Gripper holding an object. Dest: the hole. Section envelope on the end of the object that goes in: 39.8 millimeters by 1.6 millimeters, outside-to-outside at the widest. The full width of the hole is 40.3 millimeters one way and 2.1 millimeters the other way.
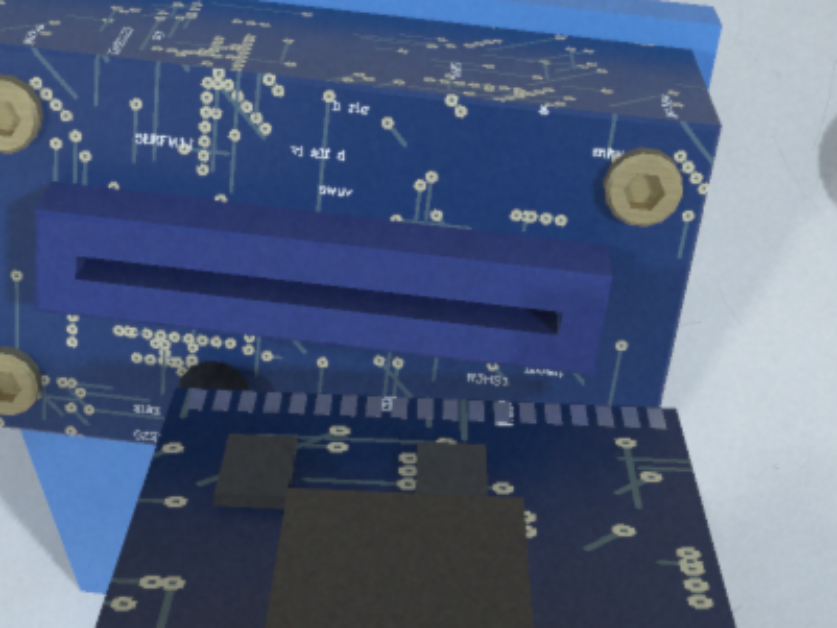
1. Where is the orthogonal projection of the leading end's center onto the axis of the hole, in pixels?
[309, 336]

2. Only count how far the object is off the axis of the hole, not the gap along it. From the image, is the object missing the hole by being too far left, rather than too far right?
No

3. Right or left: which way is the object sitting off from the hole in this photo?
right

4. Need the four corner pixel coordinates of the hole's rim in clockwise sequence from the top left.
[75, 255], [562, 312], [558, 335], [75, 279]

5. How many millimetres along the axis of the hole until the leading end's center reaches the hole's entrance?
8 mm

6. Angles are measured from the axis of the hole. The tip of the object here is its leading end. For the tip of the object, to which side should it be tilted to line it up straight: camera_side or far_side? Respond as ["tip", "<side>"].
["tip", "camera_side"]

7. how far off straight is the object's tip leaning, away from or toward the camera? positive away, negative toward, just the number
+2°

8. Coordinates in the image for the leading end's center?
[423, 405]

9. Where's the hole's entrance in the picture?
[317, 295]

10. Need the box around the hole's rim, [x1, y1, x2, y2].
[75, 255, 562, 335]

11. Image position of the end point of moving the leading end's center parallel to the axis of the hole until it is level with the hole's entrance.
[426, 362]

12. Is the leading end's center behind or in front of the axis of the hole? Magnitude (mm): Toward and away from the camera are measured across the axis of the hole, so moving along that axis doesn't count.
behind, 5 mm

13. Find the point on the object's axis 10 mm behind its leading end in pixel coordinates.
[422, 463]

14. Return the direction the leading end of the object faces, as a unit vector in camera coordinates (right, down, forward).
[0.06, -0.48, 0.88]

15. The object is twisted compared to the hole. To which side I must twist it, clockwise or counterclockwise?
Clockwise
